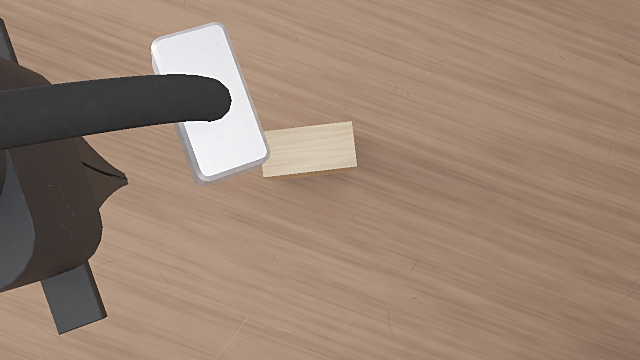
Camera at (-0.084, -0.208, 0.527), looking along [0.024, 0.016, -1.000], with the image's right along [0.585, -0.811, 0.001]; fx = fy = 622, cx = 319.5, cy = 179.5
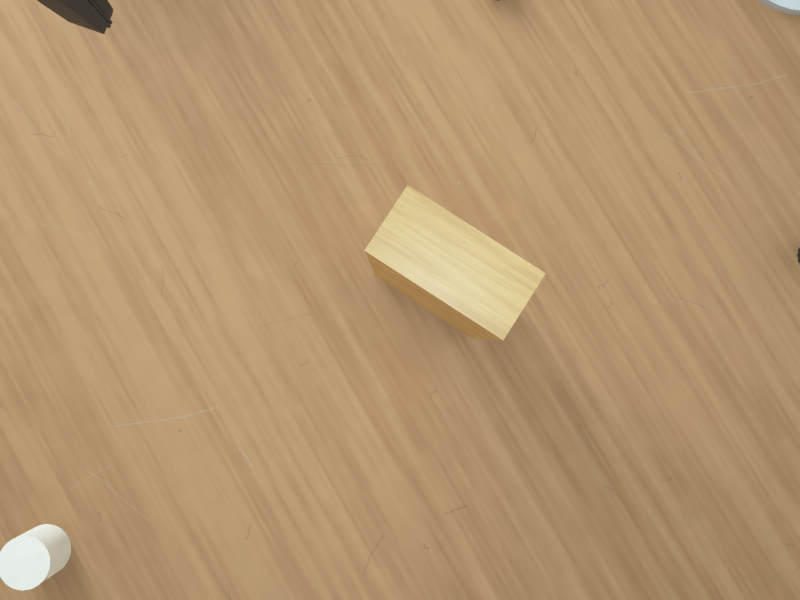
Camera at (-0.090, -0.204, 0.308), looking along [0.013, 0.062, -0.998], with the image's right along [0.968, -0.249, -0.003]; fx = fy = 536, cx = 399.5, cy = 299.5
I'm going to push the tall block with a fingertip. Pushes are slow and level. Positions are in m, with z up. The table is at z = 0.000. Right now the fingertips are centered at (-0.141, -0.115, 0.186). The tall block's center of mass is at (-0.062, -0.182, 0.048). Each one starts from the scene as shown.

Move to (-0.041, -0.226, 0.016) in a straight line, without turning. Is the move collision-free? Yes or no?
No

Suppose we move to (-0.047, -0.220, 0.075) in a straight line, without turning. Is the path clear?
No

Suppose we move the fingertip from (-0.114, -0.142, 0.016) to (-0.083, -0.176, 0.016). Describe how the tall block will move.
It slides, and turns counterclockwise by about 15° (seen from above).

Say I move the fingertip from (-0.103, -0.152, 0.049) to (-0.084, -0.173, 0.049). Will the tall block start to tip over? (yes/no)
no

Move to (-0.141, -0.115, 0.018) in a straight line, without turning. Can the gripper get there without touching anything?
Yes

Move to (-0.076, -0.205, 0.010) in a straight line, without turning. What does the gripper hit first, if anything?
The tall block
